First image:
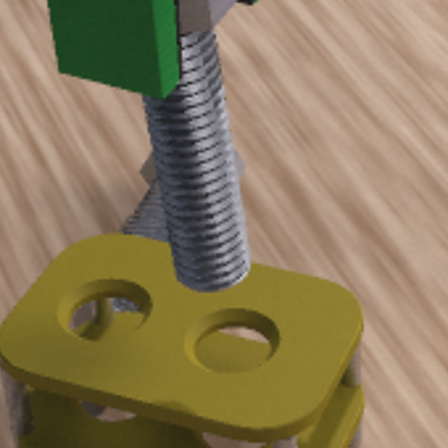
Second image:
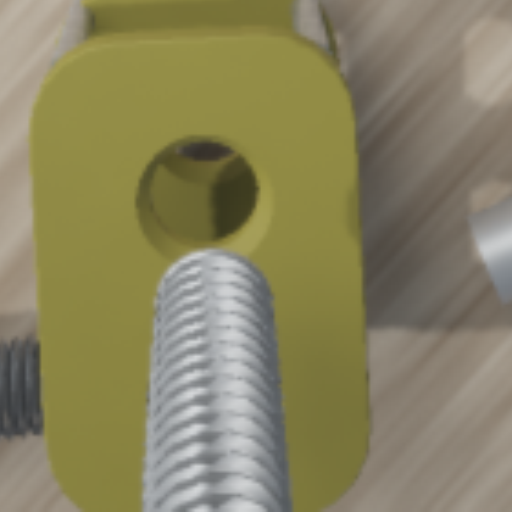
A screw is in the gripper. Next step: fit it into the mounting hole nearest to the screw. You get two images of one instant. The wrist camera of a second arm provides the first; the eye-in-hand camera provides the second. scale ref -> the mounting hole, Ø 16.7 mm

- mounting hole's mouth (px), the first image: [232, 340]
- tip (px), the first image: [213, 270]
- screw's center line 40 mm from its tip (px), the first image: [185, 109]
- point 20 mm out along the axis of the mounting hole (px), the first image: [226, 268]
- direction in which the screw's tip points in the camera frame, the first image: [0.05, 0.81, 0.59]
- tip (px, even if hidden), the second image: [214, 301]
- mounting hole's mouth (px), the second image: [204, 202]
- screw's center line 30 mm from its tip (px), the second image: [216, 499]
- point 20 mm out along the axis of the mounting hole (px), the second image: [202, 284]
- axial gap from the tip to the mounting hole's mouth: 20.1 mm
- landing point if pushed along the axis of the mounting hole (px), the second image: [214, 216]
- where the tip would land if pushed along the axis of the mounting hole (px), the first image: [219, 341]

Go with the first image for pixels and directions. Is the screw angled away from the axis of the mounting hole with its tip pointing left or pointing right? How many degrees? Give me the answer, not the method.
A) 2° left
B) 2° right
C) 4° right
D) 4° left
C

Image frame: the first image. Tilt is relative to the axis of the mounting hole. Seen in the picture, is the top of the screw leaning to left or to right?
left

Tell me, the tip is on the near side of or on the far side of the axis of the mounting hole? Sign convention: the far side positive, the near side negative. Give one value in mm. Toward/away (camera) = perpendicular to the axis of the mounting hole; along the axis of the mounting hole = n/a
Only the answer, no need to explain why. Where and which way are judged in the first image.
-0.2

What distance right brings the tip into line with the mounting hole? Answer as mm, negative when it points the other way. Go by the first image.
2.6

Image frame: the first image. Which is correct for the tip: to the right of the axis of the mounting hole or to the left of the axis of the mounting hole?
left

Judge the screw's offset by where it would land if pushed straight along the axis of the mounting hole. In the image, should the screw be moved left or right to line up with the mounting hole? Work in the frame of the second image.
Left

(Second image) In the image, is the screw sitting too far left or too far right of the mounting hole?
Right
